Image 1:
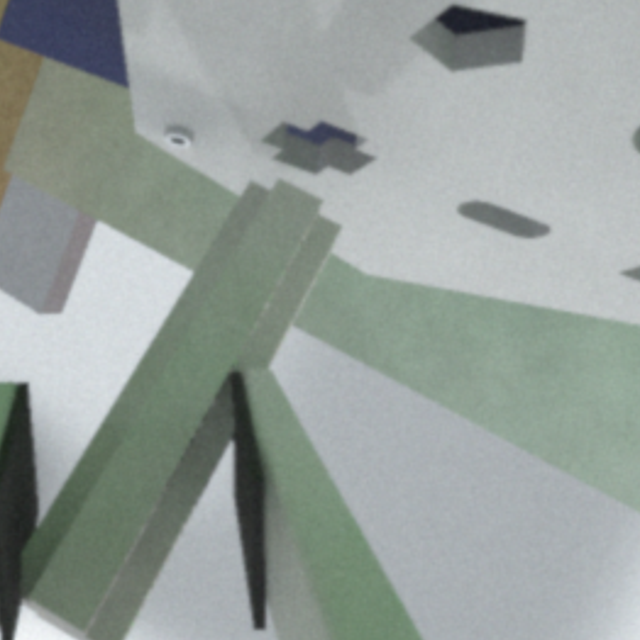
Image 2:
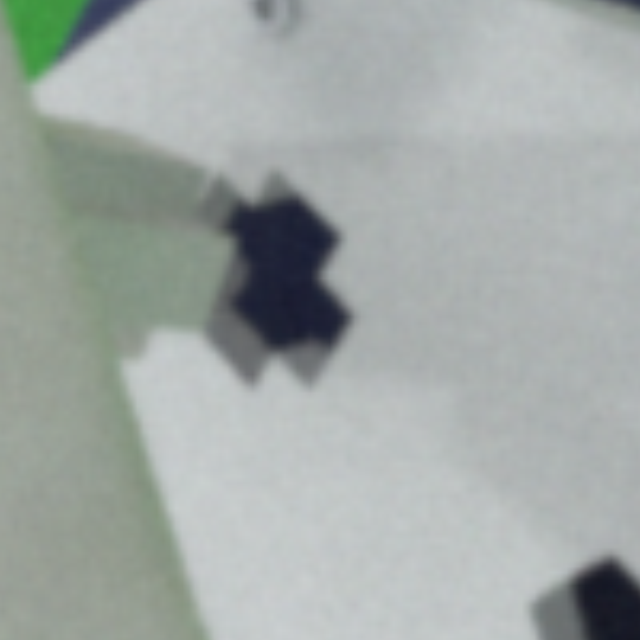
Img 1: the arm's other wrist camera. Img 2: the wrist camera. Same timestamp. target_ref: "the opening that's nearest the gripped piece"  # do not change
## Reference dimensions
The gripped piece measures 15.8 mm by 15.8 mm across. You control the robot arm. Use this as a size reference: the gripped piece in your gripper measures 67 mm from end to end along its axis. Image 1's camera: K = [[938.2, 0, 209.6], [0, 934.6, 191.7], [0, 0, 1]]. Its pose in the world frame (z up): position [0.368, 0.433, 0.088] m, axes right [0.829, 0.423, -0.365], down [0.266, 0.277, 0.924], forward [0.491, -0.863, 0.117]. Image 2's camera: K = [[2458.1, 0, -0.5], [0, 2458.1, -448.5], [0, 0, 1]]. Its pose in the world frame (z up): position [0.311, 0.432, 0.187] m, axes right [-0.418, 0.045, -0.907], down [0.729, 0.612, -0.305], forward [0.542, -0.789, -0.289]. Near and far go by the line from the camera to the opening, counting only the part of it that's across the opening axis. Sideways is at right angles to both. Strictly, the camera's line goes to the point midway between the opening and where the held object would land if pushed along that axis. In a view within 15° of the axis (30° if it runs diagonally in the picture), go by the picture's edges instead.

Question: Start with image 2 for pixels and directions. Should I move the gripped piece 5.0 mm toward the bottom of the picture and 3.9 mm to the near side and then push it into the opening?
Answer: No. Swing the gripped piece's back end 9.8 degrees toward the bottom of the picture and 16.6 degrees to the far side, pivoting on its leading end. Roll it 20.4 degrees clockwise, as seen from its back end. Then make that move, and slide it straight in.

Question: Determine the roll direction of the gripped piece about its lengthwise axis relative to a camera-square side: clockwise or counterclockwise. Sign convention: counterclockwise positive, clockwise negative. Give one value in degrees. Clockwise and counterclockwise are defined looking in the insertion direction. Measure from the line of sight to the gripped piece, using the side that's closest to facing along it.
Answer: -15.3
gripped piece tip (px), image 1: (292, 214)
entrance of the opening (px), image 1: (318, 149)
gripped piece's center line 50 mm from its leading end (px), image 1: (130, 498)
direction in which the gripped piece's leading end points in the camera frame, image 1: [0.47, -0.73, 0.50]
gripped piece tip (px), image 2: (136, 246)
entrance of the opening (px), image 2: (263, 279)
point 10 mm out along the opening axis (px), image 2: (182, 302)
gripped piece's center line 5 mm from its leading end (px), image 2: (106, 242)
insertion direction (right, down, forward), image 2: [0.70, 0.03, 0.71]
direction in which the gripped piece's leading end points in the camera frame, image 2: [0.51, 0.29, 0.81]
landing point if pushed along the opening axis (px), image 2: (210, 227)
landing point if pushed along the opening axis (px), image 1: (300, 163)

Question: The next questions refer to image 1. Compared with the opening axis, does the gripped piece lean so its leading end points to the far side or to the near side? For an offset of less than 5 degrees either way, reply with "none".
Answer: far side

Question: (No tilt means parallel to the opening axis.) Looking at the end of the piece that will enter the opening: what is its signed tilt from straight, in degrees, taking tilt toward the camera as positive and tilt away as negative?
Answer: -9.6°
